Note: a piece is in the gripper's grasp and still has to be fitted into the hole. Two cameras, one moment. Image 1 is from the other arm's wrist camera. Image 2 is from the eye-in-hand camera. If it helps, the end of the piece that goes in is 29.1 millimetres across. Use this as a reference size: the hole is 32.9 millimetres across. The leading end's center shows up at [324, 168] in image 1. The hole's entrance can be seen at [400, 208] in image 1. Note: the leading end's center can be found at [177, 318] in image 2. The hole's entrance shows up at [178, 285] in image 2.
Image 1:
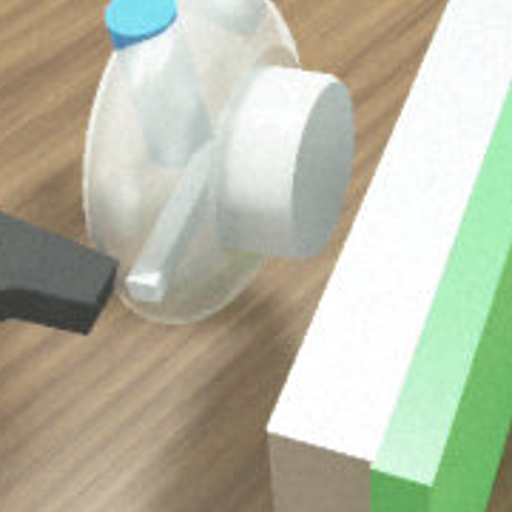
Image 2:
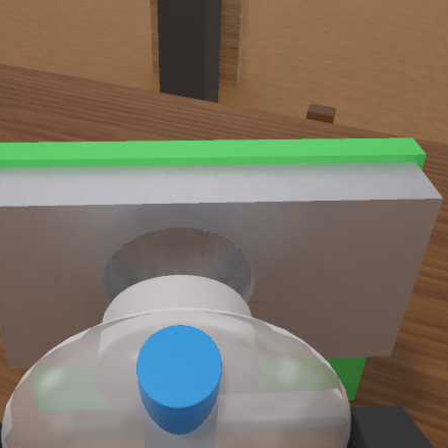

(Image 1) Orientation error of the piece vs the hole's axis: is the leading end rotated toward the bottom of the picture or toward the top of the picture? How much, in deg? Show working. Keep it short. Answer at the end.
Leading end at [324, 168]
30 mm back along its center line: [148, 139]
If it were straight, that would be at [145, 122]
The difference has a component of 15.3 px toward the bottom of the picture
At about 6.3 px/mm, that's 15.3 / 6.3 = 2.4 mm
Its rear end leans asin(2.4 / 30) = 5° that way, so its leading end points toward the top of the picture
=> Up, 5°

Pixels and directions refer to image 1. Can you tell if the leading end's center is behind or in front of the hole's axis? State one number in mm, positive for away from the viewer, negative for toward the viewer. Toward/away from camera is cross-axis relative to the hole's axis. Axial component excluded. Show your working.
Image 1: leading end at [324, 168], hole at [400, 208]
Image 2: leading end at [177, 318], hole at [178, 285]
Let g be the gap along the axis, d the offset away from image 1's camera, and s the offset downward in image 1
s ≈ -3.0 mm
In image 1 it looks 13.0 mm out along the axis: 0.99 g - 0.17 d = 13.0
In image 2 it looks 6.1 mm out along the axis: 0.73 g + 0.54 d + 0.42 s = 6.1
Solving: g = 12.6 mm, d = -3.3 mm
=> -3.3

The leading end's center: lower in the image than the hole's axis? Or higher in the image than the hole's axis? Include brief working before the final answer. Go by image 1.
Leading end at [324, 168], hole at [400, 208]
Gap along the axis ≈ 12.6 mm
Pushed straight in, it lands at [401, 188]
Its miss has a component of 19.8 px toward the top of the picture
Scale that way ≈ 6.49 px/mm
Offset = 19.8 / 6.49 = 3.1 mm
=> Higher

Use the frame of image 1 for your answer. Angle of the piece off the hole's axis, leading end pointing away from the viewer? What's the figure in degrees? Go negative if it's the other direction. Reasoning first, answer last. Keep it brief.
Leading end at [324, 168]
30 mm back along its center line: [148, 139]
If it were straight, that would be at [145, 122]
The difference has a component of 6.2 px away from the viewer
At about 2.19 px/mm, that's 6.2 / 2.19 = 2.8 mm
Its rear end leans asin(2.8 / 30) = 5° that way, so its leading end points toward the viewer
=> -5
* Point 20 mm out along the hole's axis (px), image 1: [279, 177]
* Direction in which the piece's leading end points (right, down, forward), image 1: [0.96, 0.14, -0.25]
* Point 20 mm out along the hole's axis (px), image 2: [179, 366]
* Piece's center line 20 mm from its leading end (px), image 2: [179, 426]
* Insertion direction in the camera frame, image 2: [-0.05, -0.51, 0.86]
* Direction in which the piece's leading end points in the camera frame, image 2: [-0.05, -0.61, 0.79]
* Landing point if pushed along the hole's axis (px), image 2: [177, 271]

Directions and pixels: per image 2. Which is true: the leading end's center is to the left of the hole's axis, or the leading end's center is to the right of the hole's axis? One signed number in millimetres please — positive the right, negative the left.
-0.3
